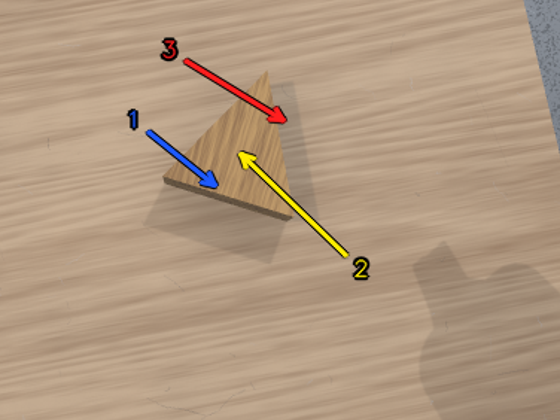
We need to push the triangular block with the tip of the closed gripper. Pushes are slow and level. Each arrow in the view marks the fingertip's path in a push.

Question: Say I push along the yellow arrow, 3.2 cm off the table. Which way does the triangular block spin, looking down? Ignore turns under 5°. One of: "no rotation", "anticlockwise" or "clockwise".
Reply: clockwise
